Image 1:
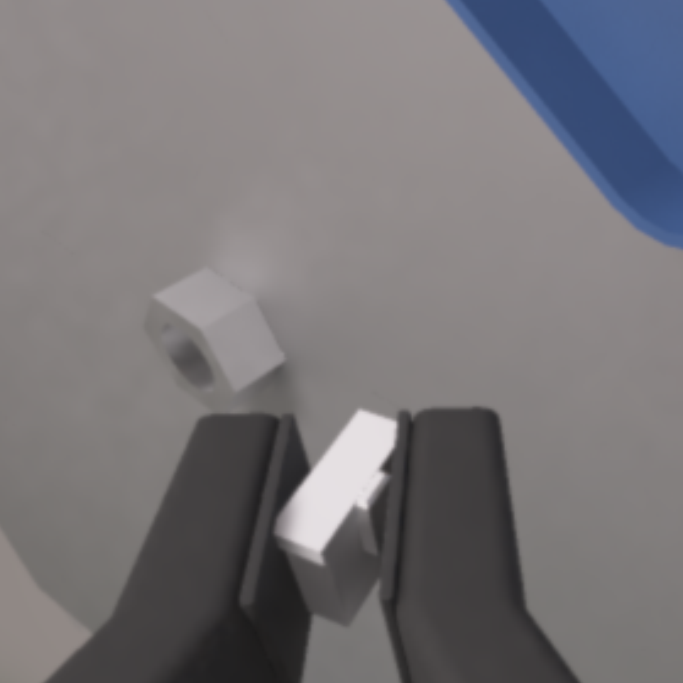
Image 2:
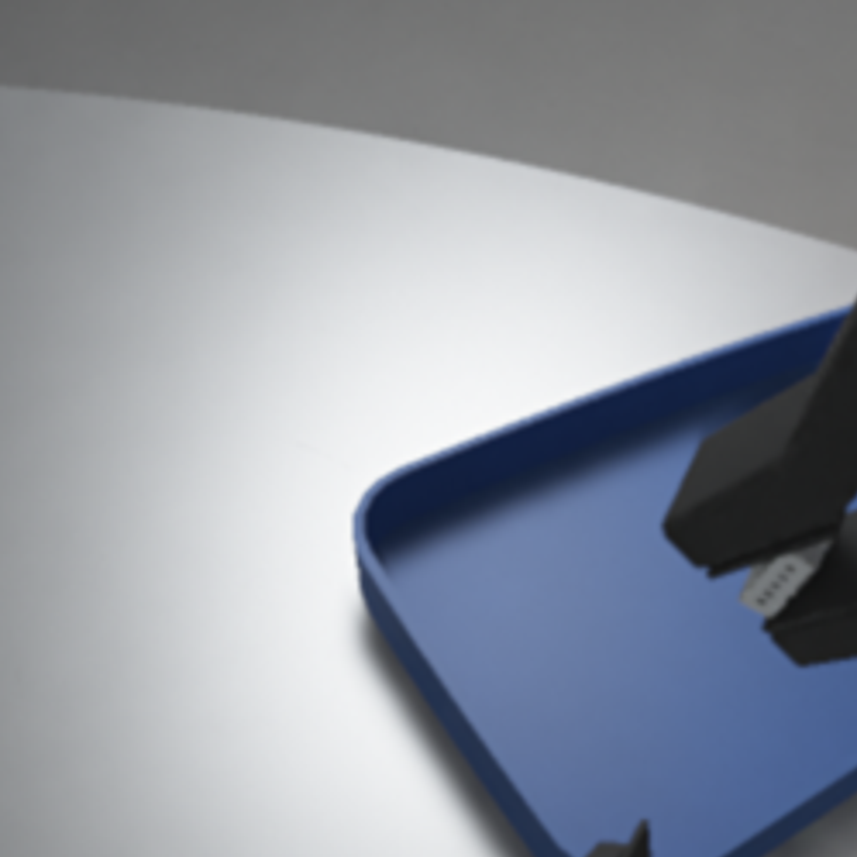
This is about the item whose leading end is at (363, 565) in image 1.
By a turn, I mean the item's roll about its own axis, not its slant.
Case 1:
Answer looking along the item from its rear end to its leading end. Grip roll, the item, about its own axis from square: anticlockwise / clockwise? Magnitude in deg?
25 degrees clockwise
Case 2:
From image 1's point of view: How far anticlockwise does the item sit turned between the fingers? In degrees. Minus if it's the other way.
-25
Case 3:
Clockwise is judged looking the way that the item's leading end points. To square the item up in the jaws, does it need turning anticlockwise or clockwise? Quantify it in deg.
25 degrees anticlockwise
